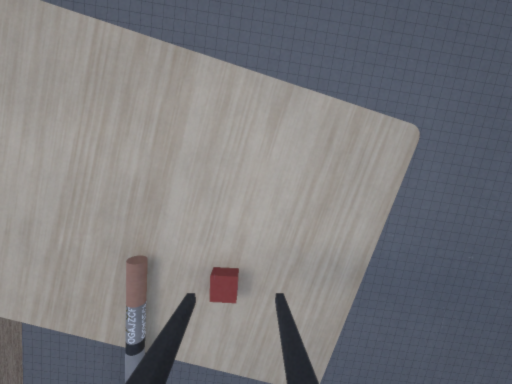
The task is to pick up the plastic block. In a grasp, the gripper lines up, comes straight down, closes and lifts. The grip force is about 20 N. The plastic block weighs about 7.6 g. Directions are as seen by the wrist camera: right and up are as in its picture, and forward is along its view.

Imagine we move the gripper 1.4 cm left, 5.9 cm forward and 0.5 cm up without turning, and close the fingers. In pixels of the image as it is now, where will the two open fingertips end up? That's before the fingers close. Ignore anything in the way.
(199, 258) and (253, 258)

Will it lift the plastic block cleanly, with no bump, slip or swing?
No.

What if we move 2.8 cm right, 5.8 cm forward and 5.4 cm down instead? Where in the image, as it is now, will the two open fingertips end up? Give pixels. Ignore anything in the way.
(247, 326) and (301, 326)

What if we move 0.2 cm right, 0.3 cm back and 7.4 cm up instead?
(197, 174) and (279, 175)

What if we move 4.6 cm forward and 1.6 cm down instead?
(211, 289) and (270, 289)
